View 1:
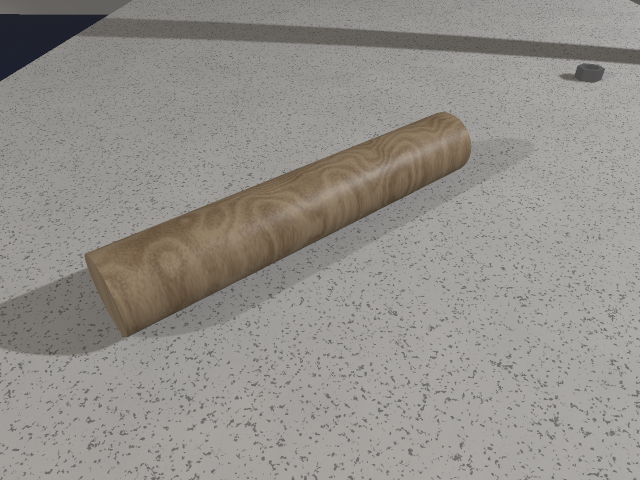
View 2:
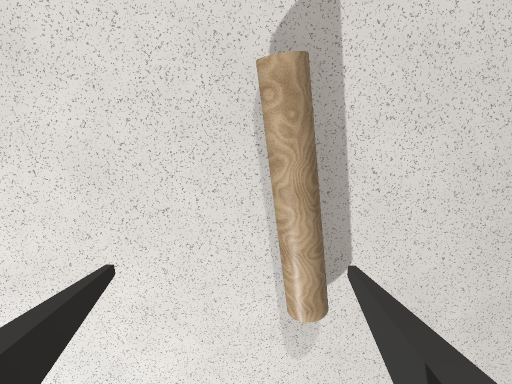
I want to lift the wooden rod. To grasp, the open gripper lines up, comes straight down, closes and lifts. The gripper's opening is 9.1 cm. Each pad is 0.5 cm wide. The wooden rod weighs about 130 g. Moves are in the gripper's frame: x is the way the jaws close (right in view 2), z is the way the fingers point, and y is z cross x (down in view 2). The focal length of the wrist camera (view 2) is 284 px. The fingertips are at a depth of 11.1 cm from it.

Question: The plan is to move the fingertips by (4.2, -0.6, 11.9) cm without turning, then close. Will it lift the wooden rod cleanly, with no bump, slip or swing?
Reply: Yes.

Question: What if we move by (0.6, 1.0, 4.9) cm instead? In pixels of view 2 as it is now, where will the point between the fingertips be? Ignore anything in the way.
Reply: (248, 238)

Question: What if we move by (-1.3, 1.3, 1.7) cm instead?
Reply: (207, 274)

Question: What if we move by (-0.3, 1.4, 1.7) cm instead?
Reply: (228, 277)

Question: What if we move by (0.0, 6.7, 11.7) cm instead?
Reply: (244, 264)
